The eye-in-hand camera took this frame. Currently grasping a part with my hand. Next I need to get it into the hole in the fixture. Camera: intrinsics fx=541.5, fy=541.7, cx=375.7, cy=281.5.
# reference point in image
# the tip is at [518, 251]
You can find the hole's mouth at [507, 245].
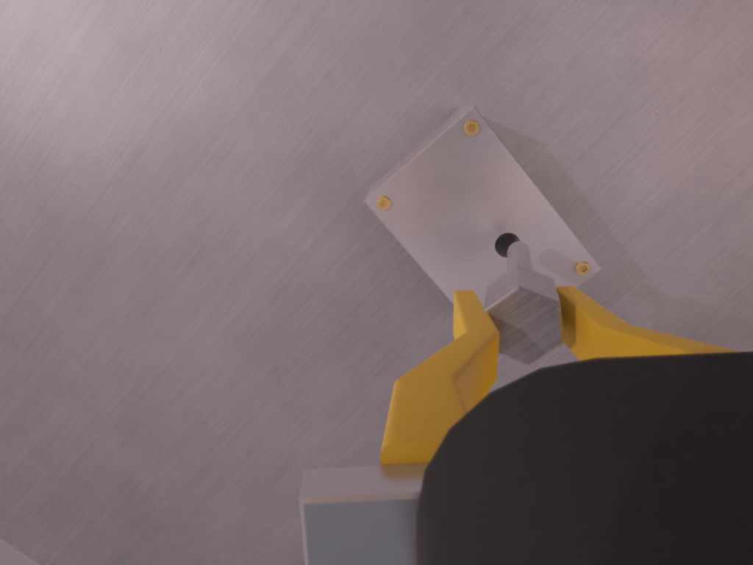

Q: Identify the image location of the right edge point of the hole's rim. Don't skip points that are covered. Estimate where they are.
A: [520, 245]

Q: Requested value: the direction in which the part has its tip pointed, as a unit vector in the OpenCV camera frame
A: [0.23, -0.25, 0.94]

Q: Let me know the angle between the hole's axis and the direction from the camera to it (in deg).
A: 17 degrees

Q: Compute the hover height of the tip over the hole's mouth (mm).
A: 18.7 mm

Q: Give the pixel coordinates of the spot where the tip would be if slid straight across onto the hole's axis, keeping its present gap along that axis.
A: [517, 257]

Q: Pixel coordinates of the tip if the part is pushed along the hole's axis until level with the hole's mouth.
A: [509, 240]

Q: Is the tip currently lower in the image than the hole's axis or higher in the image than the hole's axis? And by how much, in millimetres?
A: higher, 2.1 mm

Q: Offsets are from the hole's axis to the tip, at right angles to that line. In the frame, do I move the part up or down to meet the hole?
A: down

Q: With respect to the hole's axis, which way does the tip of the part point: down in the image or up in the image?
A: down

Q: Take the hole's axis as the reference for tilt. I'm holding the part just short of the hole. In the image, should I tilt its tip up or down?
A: Up

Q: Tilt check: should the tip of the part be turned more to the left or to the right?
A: left

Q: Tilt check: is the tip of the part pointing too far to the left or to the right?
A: right
